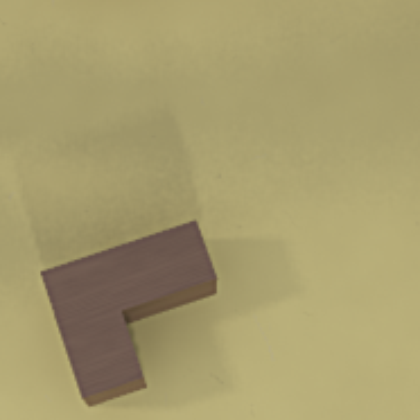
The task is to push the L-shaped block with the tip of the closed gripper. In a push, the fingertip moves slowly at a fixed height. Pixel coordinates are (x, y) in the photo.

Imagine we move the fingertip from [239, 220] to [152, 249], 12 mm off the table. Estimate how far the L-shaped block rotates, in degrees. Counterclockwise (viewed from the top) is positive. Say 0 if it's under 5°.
14
